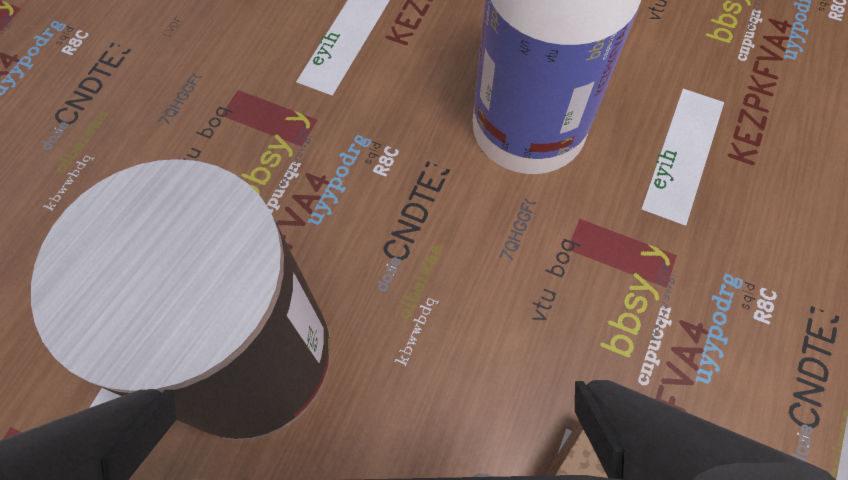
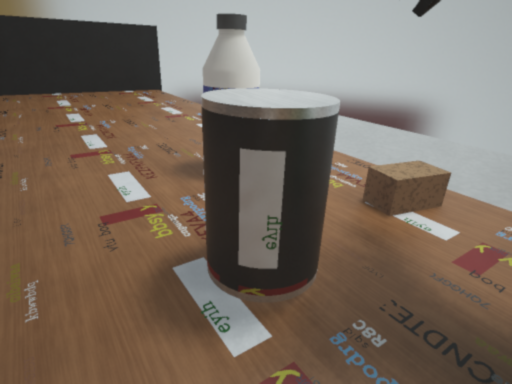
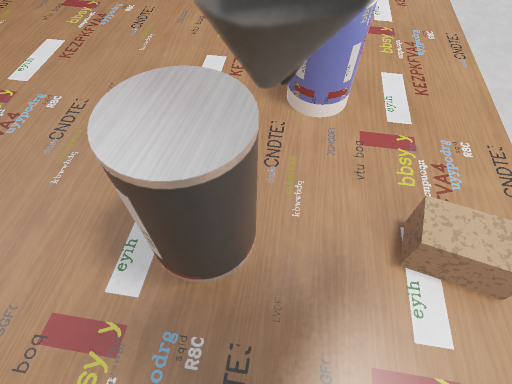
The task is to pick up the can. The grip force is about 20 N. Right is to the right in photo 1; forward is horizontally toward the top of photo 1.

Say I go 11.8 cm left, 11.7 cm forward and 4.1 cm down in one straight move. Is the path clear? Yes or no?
Yes
